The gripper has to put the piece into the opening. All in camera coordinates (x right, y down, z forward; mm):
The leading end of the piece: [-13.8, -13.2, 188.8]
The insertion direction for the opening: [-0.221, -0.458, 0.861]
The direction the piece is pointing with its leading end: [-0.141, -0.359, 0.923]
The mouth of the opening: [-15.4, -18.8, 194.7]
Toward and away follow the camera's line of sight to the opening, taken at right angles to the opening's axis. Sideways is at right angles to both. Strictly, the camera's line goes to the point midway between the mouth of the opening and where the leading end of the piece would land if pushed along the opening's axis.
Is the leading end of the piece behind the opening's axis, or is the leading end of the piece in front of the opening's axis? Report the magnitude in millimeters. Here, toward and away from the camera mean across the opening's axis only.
2 mm behind
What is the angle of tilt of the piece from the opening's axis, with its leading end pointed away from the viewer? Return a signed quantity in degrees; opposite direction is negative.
8
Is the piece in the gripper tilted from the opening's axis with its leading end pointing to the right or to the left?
right
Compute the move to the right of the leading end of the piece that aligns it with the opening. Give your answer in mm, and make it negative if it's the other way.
1
